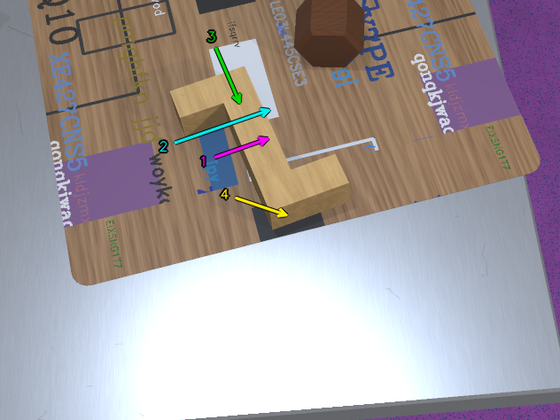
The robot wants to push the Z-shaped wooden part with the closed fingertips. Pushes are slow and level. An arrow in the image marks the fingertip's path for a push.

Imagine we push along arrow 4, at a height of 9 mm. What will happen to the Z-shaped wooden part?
It slides, and turns counterclockwise by about 10° (seen from above).
